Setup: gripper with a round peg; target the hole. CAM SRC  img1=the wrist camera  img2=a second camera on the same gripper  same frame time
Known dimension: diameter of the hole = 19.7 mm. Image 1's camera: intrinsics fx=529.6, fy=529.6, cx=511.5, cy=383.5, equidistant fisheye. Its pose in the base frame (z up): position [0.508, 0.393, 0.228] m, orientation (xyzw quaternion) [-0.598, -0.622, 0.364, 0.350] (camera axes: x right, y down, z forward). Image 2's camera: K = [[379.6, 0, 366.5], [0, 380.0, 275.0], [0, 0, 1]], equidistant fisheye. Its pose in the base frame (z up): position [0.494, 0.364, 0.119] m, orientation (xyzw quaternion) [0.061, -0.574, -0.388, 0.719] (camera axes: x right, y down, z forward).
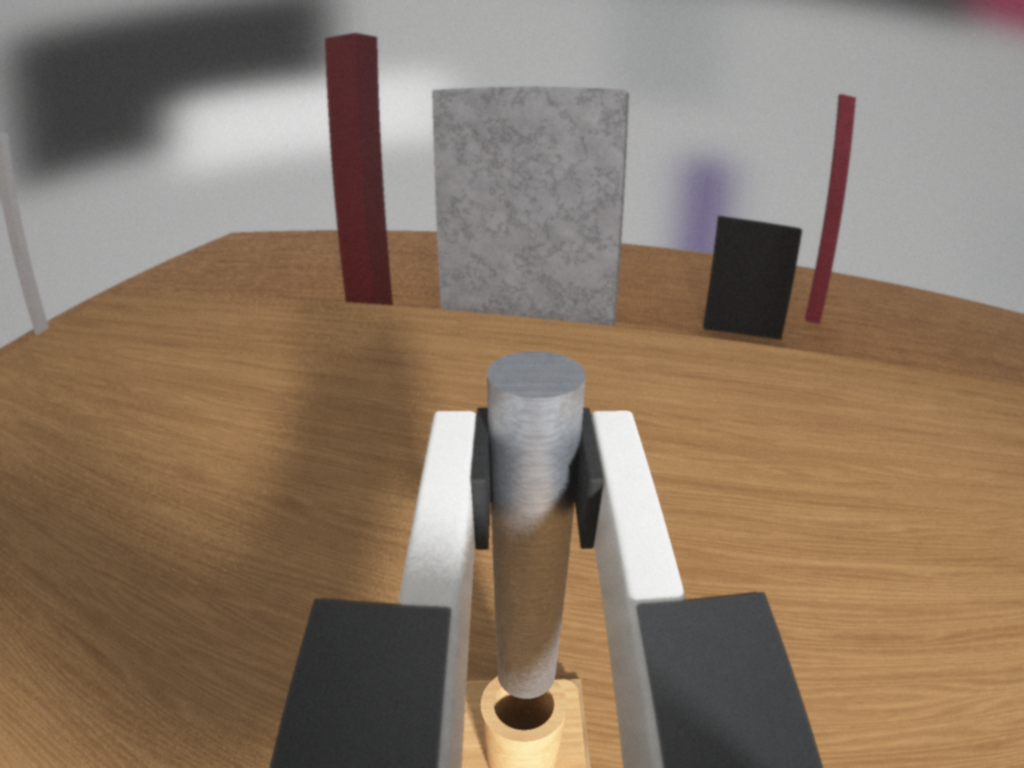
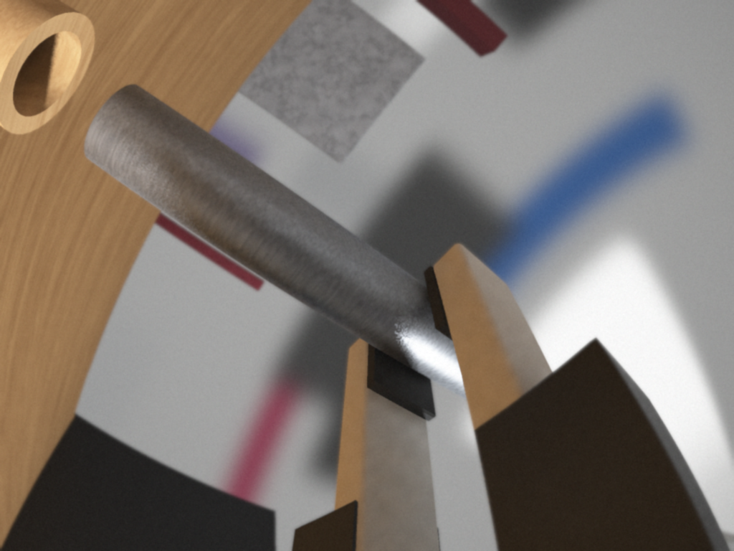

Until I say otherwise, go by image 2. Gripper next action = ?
It's lined up and straight, so push it straight in.
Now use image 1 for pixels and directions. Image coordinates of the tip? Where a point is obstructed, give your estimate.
[526, 674]
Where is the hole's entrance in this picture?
[524, 704]
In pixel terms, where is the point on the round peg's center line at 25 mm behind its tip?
[528, 628]
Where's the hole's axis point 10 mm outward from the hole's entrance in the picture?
[524, 690]
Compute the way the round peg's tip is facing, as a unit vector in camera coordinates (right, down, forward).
[0.00, 0.87, 0.49]
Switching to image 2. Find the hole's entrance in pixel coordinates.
[48, 74]
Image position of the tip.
[113, 122]
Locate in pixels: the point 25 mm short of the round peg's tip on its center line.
[212, 190]
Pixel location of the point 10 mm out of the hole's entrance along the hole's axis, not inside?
[77, 95]
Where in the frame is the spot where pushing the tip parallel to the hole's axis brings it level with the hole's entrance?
[47, 76]
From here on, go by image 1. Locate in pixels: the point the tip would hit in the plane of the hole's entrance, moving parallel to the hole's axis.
[525, 704]
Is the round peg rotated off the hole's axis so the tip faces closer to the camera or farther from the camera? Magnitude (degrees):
0 degrees
